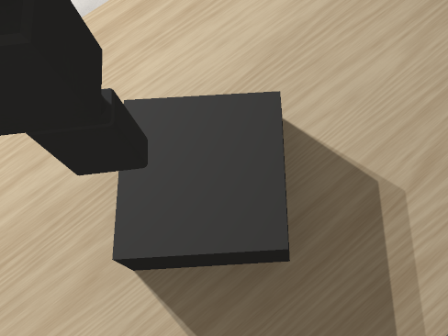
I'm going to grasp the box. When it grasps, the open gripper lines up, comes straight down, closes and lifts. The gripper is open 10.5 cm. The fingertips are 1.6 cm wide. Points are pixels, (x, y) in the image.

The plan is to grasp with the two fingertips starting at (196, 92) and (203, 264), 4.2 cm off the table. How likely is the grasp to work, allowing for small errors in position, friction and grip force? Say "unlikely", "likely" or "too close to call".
too close to call
